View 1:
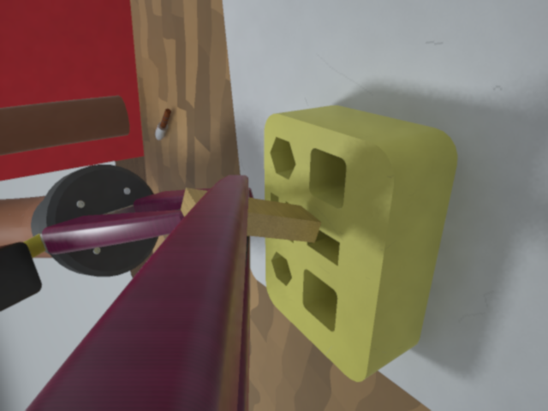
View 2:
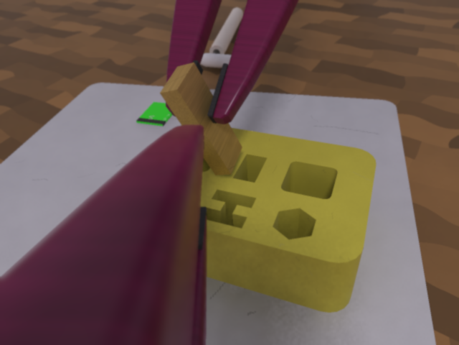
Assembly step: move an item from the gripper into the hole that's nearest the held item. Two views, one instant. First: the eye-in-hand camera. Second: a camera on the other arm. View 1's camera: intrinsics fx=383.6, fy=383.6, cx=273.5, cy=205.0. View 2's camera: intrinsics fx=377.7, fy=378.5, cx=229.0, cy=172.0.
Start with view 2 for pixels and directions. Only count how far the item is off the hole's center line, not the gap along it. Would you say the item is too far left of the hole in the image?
Yes
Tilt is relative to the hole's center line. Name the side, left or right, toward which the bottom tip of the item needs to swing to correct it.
left
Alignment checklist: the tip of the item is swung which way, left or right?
right
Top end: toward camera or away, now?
toward
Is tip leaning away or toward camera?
away
